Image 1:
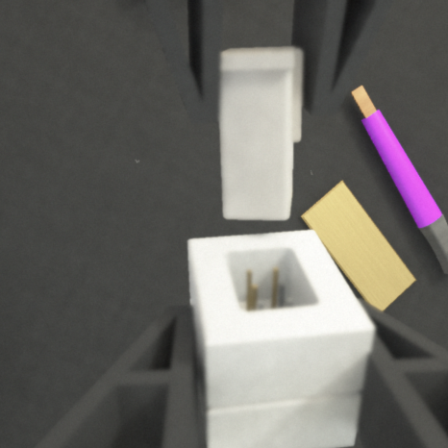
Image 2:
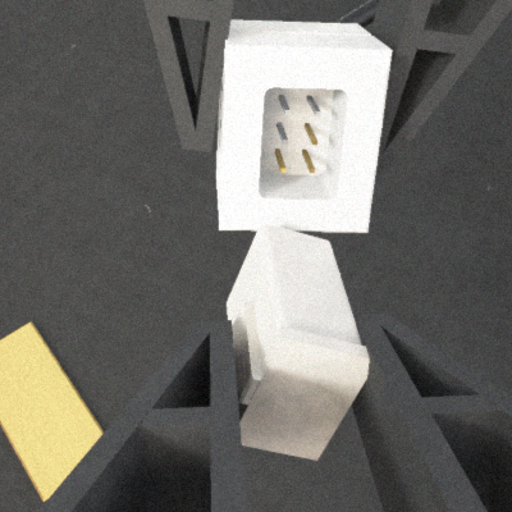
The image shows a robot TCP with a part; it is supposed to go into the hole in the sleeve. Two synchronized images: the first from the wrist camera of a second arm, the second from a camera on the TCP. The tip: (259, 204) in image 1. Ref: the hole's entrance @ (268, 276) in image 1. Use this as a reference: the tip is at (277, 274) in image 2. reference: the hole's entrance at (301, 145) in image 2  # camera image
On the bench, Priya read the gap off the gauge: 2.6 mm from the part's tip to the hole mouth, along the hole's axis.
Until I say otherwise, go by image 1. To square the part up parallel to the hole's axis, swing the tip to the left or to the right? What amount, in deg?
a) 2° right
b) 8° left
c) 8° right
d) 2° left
d
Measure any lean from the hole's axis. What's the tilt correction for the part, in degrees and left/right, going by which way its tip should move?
2° left
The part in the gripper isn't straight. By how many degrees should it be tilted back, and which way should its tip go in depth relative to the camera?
6°, tip away from the camera
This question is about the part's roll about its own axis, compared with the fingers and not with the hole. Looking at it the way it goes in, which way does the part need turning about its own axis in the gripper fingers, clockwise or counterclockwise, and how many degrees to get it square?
21° counterclockwise
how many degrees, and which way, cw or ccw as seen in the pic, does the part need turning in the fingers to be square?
21° ccw
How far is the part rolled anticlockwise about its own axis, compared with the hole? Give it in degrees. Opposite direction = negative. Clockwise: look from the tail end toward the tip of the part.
-17
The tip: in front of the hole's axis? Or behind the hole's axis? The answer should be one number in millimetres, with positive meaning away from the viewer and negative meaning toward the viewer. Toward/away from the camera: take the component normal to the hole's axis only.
19
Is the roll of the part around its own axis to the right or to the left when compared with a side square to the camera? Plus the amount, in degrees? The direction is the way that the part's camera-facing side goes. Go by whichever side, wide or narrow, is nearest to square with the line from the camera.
5° left
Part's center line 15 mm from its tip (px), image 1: (258, 118)
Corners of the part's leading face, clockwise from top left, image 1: (234, 190), (292, 191), (289, 221), (222, 219)
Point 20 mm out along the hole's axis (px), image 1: (274, 146)
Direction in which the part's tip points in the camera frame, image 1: [0.04, 0.92, 0.39]
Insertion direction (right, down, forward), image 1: [0.01, 0.87, 0.50]
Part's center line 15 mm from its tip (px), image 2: (289, 342)
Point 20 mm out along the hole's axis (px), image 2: (325, 201)
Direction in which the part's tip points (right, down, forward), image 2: [-0.05, -0.53, 0.85]
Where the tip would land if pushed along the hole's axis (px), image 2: (275, 265)
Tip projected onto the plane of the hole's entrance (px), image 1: (259, 217)
